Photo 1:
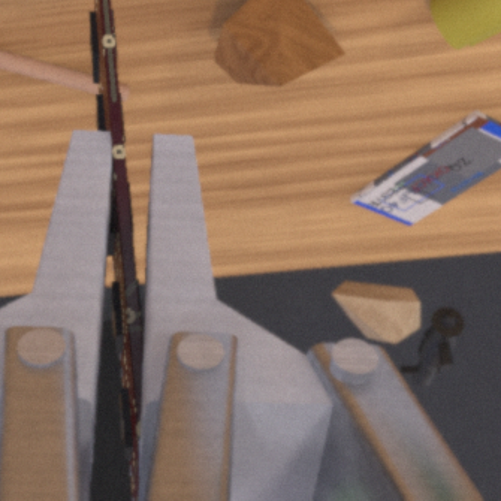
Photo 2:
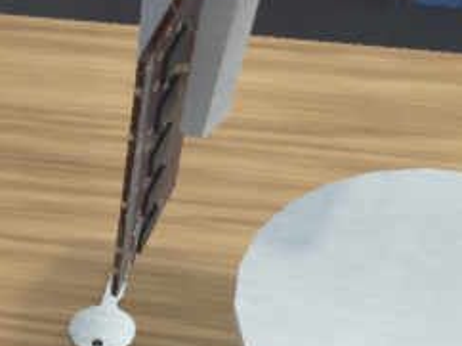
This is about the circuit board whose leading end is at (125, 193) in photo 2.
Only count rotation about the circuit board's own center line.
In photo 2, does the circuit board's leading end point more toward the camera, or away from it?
Toward

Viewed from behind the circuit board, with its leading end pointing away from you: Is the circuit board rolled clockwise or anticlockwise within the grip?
Anticlockwise

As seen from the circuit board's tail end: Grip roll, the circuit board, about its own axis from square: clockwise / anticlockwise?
Anticlockwise

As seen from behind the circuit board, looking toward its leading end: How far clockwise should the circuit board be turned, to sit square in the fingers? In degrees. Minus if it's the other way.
8

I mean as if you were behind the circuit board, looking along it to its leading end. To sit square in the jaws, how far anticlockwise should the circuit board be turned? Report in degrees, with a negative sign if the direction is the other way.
-8
